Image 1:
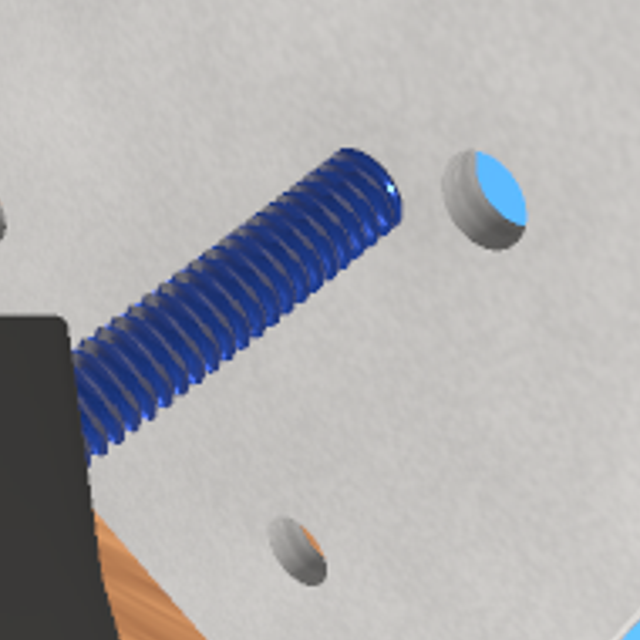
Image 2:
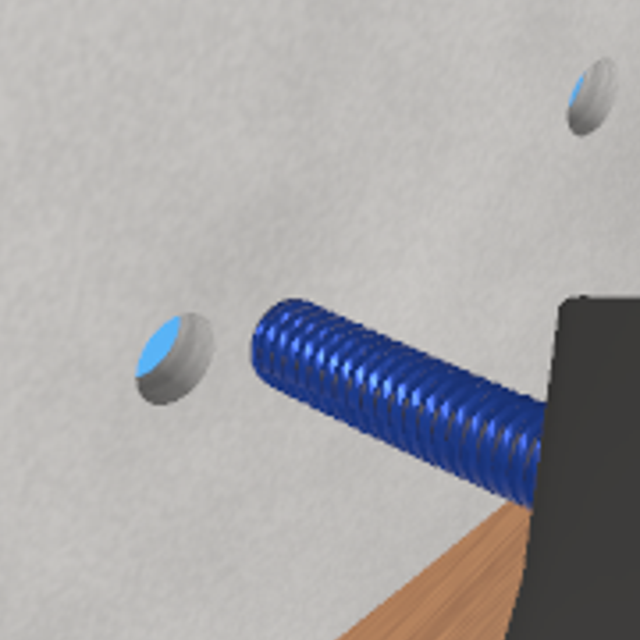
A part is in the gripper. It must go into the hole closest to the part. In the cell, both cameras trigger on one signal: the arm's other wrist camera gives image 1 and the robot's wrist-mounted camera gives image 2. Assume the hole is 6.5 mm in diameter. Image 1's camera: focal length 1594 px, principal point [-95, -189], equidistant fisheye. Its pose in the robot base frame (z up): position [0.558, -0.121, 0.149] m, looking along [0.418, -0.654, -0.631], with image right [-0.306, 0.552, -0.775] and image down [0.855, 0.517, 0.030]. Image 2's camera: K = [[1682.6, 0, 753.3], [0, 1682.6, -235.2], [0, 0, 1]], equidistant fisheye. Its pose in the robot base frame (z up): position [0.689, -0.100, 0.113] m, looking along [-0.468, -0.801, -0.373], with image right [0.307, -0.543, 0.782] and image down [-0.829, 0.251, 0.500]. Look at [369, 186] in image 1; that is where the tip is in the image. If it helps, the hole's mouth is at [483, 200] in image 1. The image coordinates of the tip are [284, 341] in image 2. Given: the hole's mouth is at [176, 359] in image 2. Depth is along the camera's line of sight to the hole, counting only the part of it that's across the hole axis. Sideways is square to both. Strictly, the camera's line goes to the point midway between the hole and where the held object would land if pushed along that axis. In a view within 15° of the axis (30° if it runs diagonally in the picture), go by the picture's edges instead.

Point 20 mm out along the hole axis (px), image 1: [242, 355]
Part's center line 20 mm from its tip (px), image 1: [112, 383]
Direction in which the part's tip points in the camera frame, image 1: [0.81, -0.43, 0.39]
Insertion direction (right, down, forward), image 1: [0.83, -0.26, 0.50]
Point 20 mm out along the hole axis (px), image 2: [415, 522]
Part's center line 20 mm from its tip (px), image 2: [523, 450]
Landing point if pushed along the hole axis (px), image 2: [236, 310]
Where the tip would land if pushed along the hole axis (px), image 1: [417, 157]

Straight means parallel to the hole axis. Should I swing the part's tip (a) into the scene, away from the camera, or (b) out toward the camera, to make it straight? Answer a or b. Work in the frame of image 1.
a

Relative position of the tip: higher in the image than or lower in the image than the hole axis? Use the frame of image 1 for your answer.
Higher

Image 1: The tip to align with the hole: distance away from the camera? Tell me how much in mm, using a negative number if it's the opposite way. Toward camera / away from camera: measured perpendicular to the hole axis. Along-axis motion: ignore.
-3

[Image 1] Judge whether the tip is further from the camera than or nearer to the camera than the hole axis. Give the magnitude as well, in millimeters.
Further, 3 mm

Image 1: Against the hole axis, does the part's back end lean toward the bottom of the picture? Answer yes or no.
Yes

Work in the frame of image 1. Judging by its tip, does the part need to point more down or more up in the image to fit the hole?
down

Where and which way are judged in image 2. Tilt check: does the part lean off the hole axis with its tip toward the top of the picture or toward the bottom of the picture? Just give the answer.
Down

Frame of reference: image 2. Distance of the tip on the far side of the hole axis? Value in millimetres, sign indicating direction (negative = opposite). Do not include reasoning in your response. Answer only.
2

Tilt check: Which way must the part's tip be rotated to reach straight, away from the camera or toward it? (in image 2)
The tip must be rotated 11° toward the camera.
